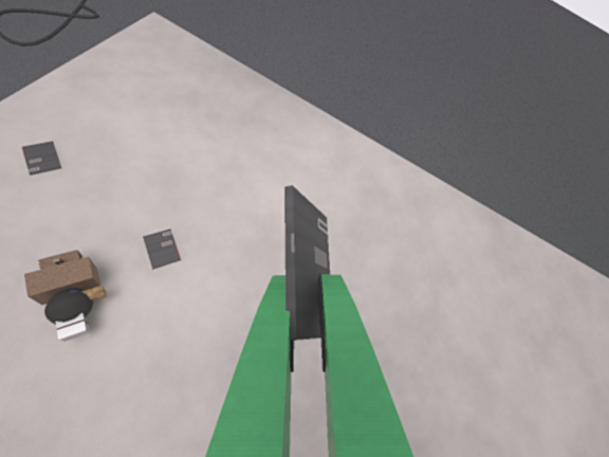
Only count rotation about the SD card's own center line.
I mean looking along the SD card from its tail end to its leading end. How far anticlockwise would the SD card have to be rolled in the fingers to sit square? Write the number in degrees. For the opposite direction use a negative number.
-21

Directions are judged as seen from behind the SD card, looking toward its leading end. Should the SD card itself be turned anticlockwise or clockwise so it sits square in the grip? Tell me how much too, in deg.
21° clockwise

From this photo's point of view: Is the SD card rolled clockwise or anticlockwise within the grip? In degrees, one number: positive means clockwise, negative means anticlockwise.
-21
